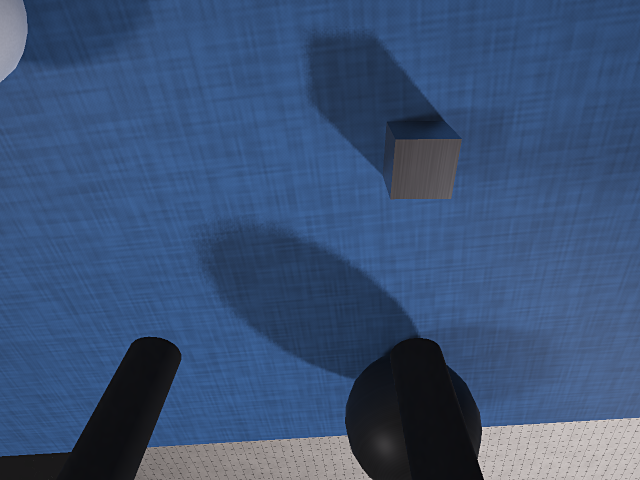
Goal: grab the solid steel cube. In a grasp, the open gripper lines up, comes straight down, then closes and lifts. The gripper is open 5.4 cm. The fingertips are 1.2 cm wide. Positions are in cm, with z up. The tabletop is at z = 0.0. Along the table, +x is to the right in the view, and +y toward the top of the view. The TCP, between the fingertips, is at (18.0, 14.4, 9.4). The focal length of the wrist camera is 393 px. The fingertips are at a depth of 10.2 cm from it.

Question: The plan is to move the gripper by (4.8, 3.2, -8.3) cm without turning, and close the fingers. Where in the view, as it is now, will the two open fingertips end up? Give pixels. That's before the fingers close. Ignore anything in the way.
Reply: (351, 136) and (489, 136)

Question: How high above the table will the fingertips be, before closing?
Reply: 1.1 cm

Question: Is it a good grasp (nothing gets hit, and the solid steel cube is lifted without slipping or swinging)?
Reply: Yes.

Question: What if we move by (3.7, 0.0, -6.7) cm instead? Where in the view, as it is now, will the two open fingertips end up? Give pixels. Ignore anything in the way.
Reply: (323, 226) and (458, 226)

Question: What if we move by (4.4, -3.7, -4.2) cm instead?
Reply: (340, 337) and (476, 337)
